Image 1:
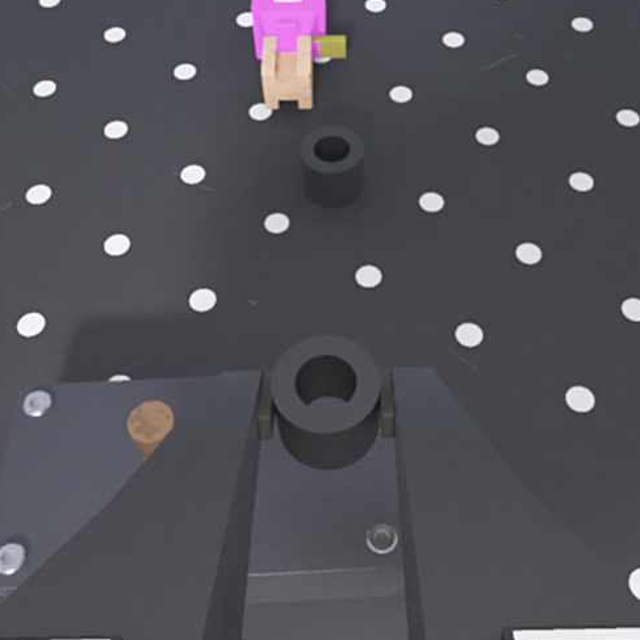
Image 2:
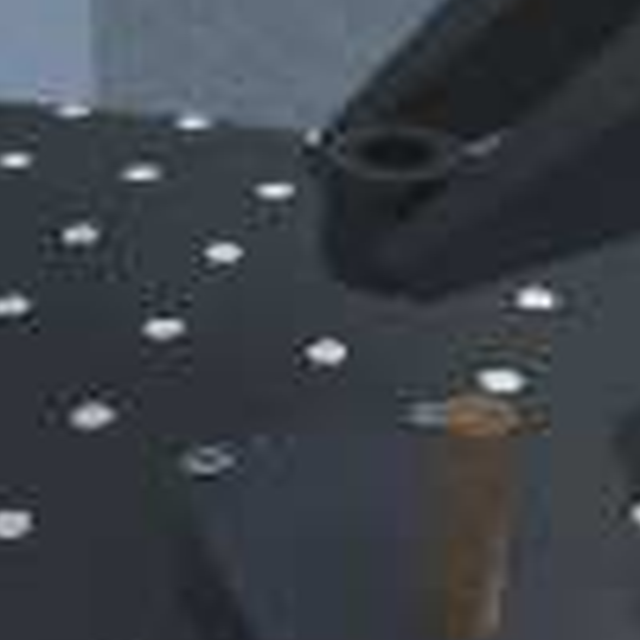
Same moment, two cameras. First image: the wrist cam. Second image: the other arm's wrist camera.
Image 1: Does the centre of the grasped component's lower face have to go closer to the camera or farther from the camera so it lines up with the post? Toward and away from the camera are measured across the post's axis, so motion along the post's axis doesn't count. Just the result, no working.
Farther

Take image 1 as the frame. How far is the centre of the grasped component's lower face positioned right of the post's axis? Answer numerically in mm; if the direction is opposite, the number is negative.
30.4

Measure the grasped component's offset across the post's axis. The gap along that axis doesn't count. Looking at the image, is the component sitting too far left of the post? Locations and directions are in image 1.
No
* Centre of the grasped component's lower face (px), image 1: [328, 422]
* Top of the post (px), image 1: [150, 421]
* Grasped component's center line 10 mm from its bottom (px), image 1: [326, 397]
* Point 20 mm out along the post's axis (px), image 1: [126, 368]
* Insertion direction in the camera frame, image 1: [0.01, 0.58, 0.81]
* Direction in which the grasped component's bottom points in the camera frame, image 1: [0.01, 0.58, 0.81]
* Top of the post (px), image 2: [478, 413]
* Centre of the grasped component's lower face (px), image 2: [392, 264]
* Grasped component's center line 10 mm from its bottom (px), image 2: [394, 192]
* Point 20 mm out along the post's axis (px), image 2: [490, 252]
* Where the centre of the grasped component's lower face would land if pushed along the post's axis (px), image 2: [391, 281]
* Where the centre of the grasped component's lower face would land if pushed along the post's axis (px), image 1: [329, 428]

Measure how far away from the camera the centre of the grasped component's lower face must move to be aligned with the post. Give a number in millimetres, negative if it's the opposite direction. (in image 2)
-30.5
